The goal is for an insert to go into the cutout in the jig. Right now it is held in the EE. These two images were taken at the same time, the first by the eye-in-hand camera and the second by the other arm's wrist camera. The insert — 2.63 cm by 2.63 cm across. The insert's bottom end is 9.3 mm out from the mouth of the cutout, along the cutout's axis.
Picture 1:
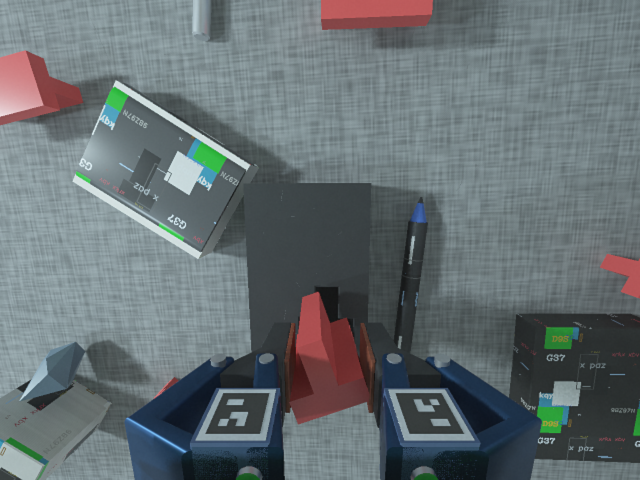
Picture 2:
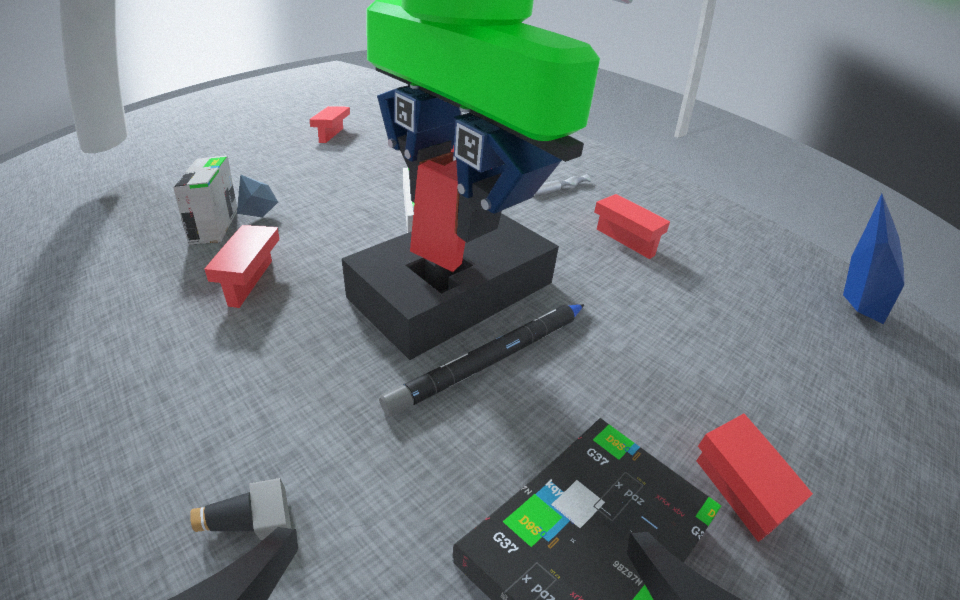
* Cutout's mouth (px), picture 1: (327, 314)
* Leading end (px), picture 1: (319, 318)
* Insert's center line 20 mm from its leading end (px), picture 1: (320, 337)
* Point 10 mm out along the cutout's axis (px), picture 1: (326, 322)
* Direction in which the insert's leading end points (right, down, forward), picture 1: [-0.02, -0.14, 0.99]
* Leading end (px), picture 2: (444, 249)
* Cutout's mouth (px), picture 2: (445, 268)
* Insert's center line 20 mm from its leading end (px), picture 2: (449, 217)
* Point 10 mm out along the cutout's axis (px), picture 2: (446, 252)
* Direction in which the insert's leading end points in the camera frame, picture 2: [-0.16, 0.74, 0.65]
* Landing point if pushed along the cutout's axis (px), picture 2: (444, 264)
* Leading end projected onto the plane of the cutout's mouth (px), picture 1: (320, 310)
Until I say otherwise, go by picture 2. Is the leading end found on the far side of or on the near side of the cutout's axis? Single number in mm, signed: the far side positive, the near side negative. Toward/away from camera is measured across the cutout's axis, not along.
3.9
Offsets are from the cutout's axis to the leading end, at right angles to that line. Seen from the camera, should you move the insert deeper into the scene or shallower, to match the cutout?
Shallower
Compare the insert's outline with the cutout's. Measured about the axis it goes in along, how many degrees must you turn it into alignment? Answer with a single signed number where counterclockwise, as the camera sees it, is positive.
-19 degrees
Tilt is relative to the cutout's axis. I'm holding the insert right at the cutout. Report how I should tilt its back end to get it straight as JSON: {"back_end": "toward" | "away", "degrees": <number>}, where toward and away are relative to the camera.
{"back_end": "away", "degrees": 3}
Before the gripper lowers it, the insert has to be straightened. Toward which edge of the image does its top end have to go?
Left
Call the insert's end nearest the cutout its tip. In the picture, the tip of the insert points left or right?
left
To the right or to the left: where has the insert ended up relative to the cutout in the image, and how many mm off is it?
To the left, 0.9 mm
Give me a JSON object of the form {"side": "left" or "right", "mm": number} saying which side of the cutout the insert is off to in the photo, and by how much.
{"side": "left", "mm": 0.9}
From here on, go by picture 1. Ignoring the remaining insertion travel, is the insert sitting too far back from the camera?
No.
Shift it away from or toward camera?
Away
